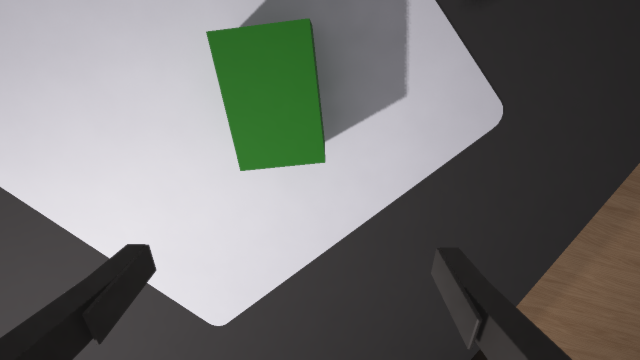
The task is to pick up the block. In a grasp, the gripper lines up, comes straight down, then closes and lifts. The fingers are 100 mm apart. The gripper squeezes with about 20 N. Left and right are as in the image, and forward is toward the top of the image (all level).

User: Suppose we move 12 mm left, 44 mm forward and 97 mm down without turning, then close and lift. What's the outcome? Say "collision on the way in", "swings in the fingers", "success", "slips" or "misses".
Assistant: success

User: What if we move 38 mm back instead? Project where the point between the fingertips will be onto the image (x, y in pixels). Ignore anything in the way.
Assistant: (296, 331)

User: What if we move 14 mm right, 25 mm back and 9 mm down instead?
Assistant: (331, 292)

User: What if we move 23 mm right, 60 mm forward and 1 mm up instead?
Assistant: (371, 81)

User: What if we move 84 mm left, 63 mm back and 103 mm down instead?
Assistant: (202, 233)

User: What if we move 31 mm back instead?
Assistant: (296, 319)

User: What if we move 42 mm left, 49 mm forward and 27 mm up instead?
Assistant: (60, 152)

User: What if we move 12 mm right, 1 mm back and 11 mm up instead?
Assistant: (327, 284)

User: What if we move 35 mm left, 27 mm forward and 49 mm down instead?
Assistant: (227, 145)
